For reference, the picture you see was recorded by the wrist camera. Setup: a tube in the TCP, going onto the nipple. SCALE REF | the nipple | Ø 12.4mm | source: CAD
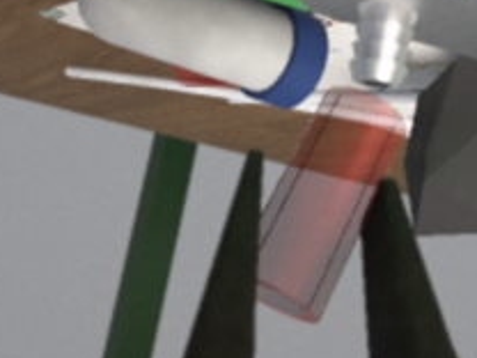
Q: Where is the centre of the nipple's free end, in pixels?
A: [375, 83]
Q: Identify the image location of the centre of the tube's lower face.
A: [366, 111]
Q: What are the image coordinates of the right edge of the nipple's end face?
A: [399, 88]
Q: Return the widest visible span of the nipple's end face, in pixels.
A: 48
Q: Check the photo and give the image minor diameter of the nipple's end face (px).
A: 11
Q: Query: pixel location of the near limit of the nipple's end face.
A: [376, 78]
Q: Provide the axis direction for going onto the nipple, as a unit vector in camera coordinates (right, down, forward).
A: [0.18, -0.95, 0.27]
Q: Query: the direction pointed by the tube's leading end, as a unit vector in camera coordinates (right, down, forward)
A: [0.43, -0.77, 0.47]
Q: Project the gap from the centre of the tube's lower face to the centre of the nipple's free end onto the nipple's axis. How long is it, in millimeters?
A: 5.3 mm
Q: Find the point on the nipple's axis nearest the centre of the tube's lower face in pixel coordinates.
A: [371, 110]
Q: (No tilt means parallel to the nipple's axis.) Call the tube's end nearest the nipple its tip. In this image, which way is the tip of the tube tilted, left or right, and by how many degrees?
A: Right, 15 degrees
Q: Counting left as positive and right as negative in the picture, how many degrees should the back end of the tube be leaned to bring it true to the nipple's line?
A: -15°
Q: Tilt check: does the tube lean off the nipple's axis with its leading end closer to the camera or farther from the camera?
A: farther
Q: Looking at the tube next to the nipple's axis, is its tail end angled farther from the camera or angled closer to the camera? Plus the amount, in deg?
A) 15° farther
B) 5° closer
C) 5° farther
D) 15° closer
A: D
